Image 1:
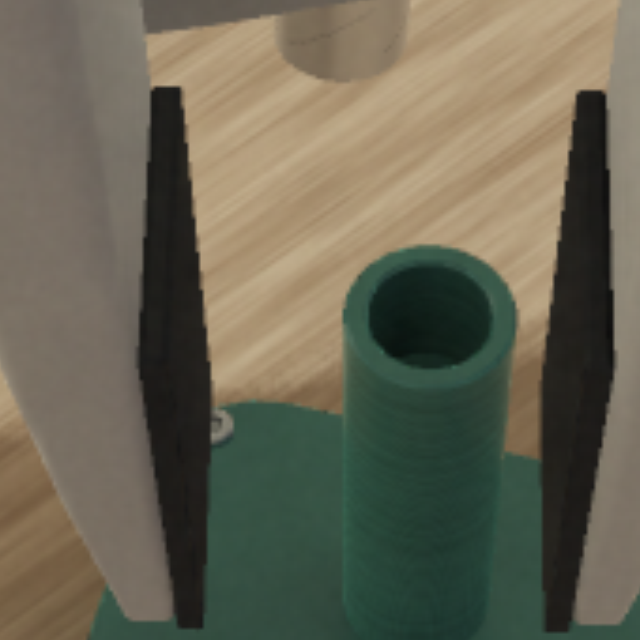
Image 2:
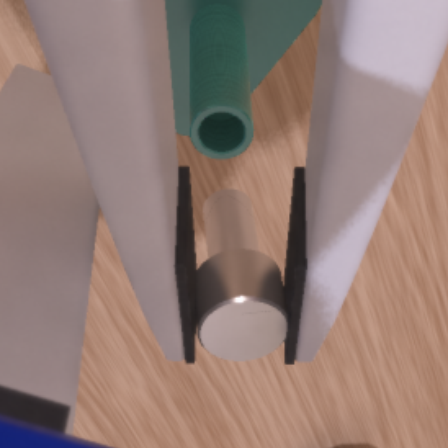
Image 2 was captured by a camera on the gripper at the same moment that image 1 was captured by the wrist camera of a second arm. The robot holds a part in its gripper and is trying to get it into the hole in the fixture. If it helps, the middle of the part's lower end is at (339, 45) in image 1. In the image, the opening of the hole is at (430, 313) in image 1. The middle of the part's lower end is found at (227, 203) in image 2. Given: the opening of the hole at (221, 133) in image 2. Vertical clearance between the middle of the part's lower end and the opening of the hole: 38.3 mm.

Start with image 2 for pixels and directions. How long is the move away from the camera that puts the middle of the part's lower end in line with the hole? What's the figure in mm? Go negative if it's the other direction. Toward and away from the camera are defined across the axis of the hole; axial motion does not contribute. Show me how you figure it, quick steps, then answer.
Image 2: tip at (227, 203), hole at (221, 133)
Image 1: tip at (339, 45), hole at (430, 313)
Let g be the gap along the axis, d the offset away from image 2's camera, and s the offset to the right in image 2
s ≈ 0.5 mm
In image 2 it looks 13.4 mm out along the axis: 0.53 g + 0.85 d = 13.4
In image 1 it looks -7.4 mm across the axis (right is positive): 0.9 d - 0.44 s = -7.4
Solving: g = 38.1 mm, d = -8.0 mm
=> 8.0

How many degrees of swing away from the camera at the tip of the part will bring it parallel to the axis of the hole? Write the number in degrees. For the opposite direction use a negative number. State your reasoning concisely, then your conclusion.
Tip at (227, 203)
30 mm back along its center line: (241, 314)
If it were straight, that would be at (231, 306)
The difference has a component of 9.0 px away from the camera
At about 4.32 px/mm, that's 9.0 / 4.32 = 2.1 mm
Its back end leans asin(2.1 / 30) = 4° that way, so its tip points toward the camera
=> 4

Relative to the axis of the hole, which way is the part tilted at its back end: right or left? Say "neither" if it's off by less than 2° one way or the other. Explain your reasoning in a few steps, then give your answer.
Tip at (227, 203)
30 mm back along its center line: (241, 314)
If it were straight, that would be at (231, 306)
The difference has a component of 9.5 px right
At about 5.79 px/mm, that's 9.5 / 5.79 = 1.6 mm
Its back end leans asin(1.6 / 30) = 3° that way, so its tip points left
=> Right
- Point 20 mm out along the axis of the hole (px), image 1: (437, 170)
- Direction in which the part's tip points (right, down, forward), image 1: [-0.06, 0.55, 0.83]
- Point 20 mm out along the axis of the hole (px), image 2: (223, 183)
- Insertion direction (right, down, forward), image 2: [-0.04, -0.68, 0.73]
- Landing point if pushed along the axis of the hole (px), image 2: (222, 101)
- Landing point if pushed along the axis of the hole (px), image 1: (339, 341)
